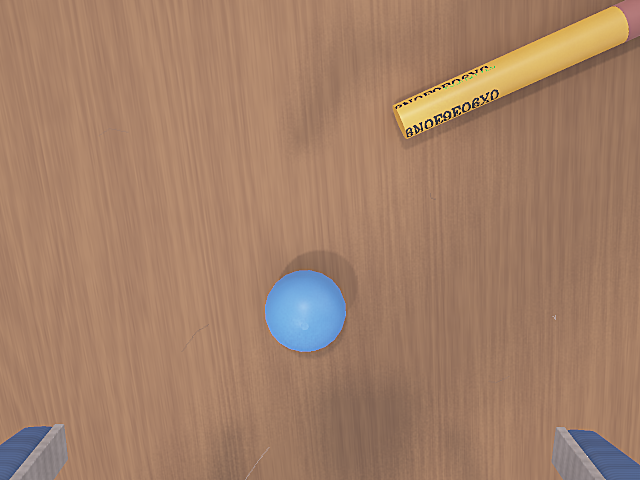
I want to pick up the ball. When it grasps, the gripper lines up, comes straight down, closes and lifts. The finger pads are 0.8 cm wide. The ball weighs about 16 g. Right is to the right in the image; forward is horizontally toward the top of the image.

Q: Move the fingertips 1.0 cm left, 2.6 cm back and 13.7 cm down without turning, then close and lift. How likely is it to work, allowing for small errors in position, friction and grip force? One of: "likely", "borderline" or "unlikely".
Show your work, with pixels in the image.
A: Open fingertips: (184, 312) and (397, 314)
Their height above the table: 2.1 cm
Way in: clear.
The fingers overlap it by 1.6 cm from their tips.
Width at the pads: 3.5 cm
Once gripped, the pads press on it about 10° from head-on.
Weight: about 16 g
Center of mass: (305, 310), 0.0 cm horizontally from the middle of where it's gripped
The pads can hold that.
Answer: likely
